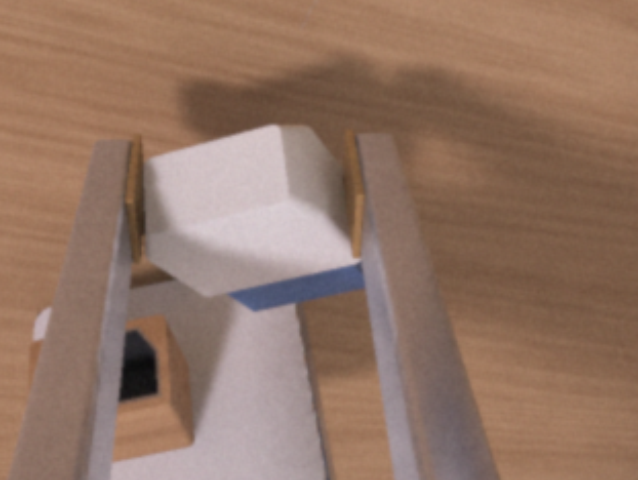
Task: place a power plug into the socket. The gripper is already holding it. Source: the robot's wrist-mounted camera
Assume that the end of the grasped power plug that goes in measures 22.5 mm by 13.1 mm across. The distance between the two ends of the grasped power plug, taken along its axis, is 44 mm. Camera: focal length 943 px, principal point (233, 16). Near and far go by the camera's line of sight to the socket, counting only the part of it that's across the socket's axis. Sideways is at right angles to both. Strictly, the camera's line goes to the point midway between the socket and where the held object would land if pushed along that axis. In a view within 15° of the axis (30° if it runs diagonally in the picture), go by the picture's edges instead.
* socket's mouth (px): (97, 371)
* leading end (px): (308, 264)
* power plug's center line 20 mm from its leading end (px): (269, 229)
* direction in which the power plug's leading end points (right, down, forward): [0.38, 0.49, 0.79]
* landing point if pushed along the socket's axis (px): (319, 305)
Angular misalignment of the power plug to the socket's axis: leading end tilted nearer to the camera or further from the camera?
further
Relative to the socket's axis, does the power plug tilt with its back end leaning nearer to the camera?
yes
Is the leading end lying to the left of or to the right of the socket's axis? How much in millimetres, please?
43 mm right
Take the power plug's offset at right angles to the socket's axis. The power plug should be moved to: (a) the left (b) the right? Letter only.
a
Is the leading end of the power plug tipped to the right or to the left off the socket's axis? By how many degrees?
16 deg right
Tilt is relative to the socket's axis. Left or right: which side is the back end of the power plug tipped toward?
Left
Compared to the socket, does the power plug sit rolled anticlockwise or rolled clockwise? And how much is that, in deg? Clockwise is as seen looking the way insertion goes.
5 deg clockwise
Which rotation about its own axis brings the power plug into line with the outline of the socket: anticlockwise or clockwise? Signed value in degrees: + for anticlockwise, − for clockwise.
5
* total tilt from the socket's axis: 17 deg
